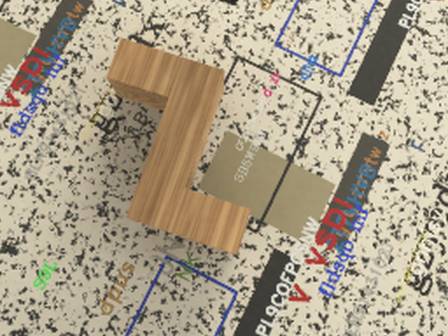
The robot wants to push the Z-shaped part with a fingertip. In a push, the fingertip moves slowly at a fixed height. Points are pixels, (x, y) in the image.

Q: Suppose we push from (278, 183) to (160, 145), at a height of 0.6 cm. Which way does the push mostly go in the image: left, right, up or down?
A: left

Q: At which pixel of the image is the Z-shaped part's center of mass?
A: (179, 148)

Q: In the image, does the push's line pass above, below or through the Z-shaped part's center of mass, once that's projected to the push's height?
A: Through it

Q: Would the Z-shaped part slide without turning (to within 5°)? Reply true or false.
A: true
